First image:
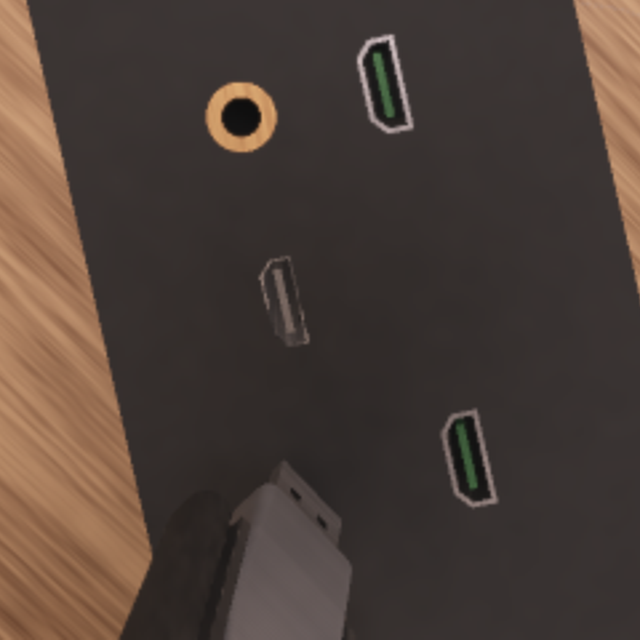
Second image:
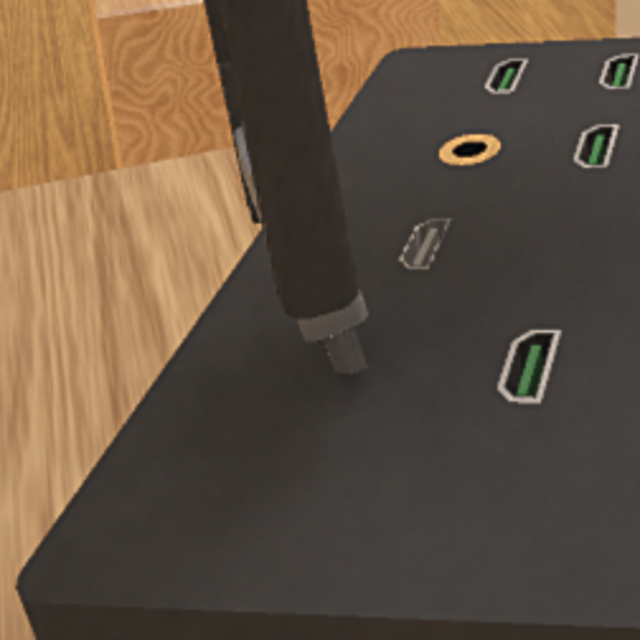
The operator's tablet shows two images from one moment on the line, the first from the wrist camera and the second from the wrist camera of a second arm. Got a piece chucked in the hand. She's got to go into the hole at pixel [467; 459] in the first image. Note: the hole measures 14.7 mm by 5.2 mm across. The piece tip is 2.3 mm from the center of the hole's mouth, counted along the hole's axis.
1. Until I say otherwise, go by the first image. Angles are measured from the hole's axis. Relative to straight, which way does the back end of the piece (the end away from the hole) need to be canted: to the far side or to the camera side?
Camera side

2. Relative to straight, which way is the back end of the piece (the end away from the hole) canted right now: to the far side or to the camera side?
Far side

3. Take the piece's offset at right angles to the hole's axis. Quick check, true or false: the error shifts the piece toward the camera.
False

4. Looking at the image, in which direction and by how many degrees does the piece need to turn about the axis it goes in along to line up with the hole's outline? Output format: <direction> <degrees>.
clockwise 32

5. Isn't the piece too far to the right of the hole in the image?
No

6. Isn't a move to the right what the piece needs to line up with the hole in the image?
Yes

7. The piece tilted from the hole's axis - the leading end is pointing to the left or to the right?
right

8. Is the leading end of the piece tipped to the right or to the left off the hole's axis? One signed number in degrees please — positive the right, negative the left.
4
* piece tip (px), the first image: (304, 497)
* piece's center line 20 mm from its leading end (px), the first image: (277, 601)
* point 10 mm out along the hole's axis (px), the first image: (473, 499)
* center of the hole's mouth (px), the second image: (528, 364)
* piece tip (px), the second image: (343, 348)
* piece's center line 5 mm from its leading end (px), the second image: (333, 322)
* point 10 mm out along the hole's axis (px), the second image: (518, 307)
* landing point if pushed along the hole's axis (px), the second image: (345, 361)
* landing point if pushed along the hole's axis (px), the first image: (305, 488)
